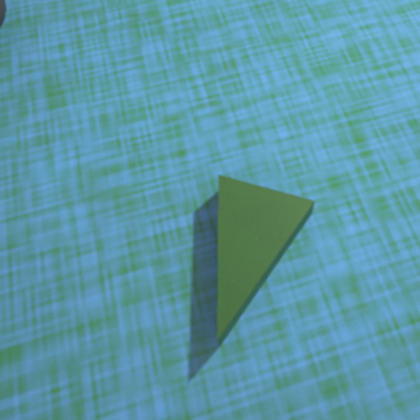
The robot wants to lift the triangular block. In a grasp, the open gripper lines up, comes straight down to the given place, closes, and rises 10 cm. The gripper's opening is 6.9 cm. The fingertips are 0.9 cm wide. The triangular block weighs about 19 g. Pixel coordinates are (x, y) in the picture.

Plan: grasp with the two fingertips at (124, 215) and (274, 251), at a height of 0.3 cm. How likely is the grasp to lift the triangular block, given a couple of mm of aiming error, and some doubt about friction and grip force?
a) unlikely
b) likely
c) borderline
a
